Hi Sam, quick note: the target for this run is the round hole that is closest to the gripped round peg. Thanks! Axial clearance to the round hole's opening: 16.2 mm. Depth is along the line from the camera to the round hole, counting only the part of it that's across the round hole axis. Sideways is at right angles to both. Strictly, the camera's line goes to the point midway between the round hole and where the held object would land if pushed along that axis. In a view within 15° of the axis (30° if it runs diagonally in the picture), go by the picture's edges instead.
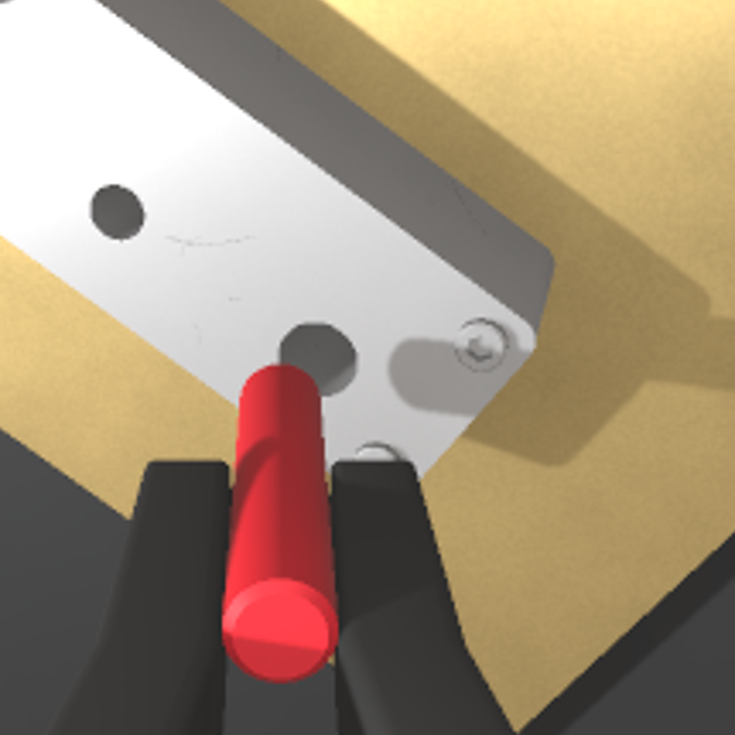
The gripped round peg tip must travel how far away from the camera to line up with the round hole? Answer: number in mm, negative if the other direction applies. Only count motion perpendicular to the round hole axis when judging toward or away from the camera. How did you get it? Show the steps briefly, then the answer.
Tip at (280, 400), round hole at (317, 359)
Gap along the axis ≈ 16.2 mm
Pushed straight in, it lands at (312, 343)
Its miss has a component of 11.5 px closer to the camera
Scale that way ≈ 7.08 px/mm
Offset = 11.5 / 7.08 = 1.6 mm
Answer: +1.6

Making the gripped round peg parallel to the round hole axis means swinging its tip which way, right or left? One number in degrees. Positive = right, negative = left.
+9

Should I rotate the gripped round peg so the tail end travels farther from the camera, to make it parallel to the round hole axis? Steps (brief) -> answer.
Tip at (280, 400)
50 mm back along its center line: (280, 589)
If it were straight, that would be at (140, 647)
The difference has a component of 104.1 px closer to the camera
At about 9.12 px/mm, that's 104.1 / 9.12 = 11.4 mm
Its tail end leans asin(11.4 / 50) = 13° that way, so its tip points farther from the camera
Answer: Yes
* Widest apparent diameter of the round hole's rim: 82 px
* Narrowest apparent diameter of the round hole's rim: 72 px
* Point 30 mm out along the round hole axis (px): (255, 473)
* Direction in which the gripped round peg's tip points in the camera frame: [0.00, -0.35, 0.94]
